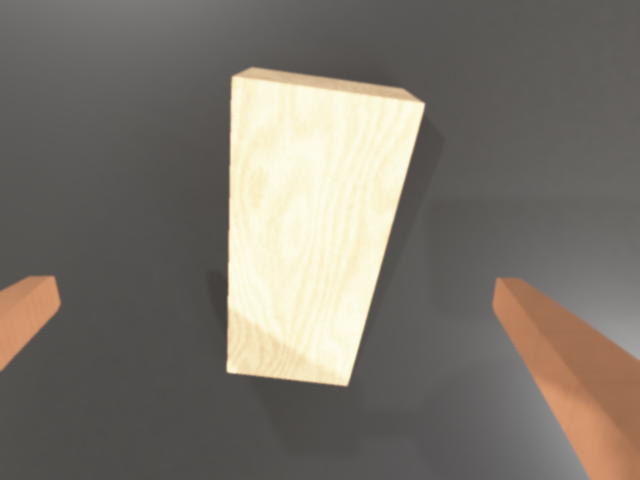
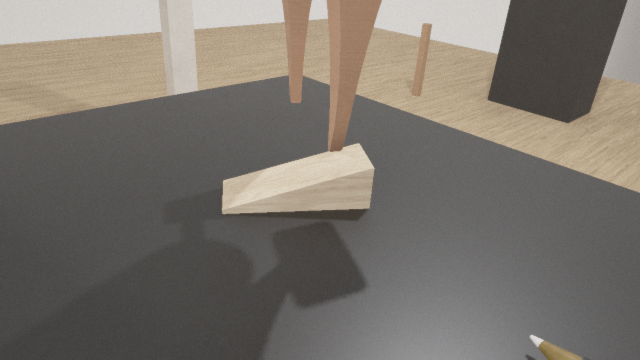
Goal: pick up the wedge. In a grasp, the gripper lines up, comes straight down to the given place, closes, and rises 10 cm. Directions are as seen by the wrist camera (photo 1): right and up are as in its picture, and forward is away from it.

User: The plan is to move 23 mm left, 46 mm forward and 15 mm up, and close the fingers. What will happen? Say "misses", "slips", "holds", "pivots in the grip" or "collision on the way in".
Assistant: collision on the way in

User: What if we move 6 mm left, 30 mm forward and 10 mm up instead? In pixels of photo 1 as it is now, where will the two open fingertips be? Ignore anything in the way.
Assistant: [94, 242] and [434, 243]

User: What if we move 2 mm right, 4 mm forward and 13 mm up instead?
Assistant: [78, 227] and [497, 228]
